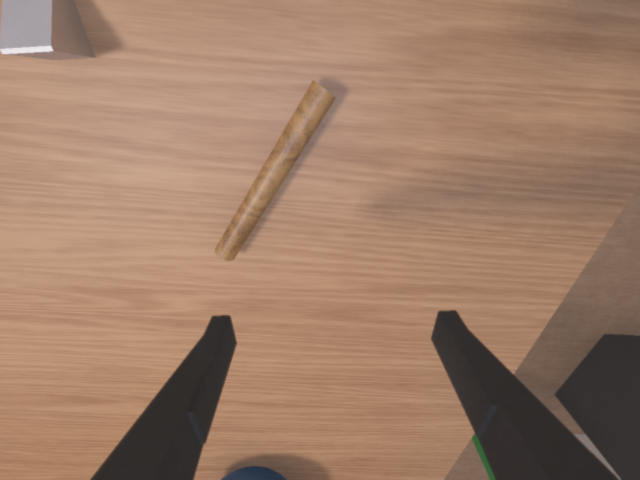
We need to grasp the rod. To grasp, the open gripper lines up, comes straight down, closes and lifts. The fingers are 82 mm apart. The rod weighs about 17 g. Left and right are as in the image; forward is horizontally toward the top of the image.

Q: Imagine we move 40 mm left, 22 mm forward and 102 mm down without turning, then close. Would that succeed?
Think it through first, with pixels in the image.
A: Open fingertips: (211, 195) and (328, 193)
Their height above the table: 5 mm
Way in: clear.
The fingers overlap it by 11 mm from their tips.
Width at the pads: 28 mm
Once gripped, the pads press on it head-on.
Weight: about 17 g
Center of mass: (267, 183), 11 mm horizontally from the middle of where it's gripped
The pads can hold that.
Answer: Yes

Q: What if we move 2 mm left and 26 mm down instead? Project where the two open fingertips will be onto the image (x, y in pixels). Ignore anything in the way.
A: (243, 288) and (408, 285)

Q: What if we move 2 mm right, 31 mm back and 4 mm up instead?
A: (246, 386) and (427, 382)
